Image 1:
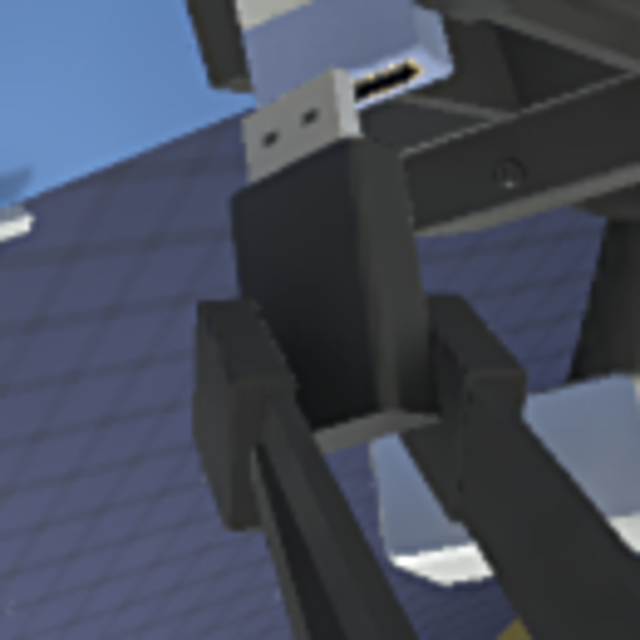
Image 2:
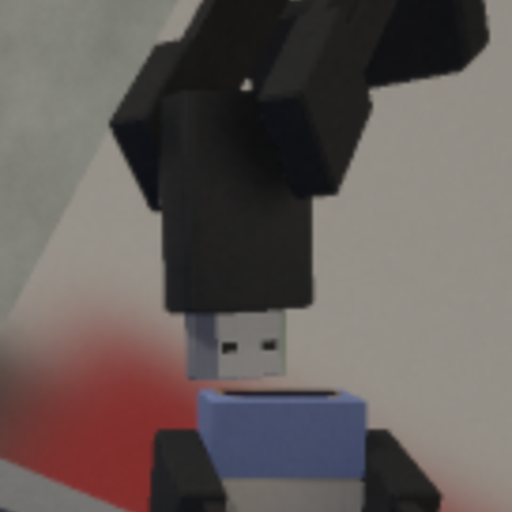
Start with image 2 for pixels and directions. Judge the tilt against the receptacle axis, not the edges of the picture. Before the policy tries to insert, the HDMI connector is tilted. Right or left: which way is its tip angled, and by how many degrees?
Right, 4 degrees
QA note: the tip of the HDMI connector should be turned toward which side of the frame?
Left
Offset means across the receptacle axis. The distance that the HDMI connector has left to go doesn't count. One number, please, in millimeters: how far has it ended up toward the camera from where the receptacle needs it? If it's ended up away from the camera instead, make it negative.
-5.7 mm
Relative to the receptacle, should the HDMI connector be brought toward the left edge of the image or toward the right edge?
It should be brought toward the right edge.
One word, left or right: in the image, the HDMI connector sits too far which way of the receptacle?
left
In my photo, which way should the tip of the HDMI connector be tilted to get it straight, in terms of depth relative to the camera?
Away from the camera
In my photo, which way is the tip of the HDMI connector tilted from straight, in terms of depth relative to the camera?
Toward the camera
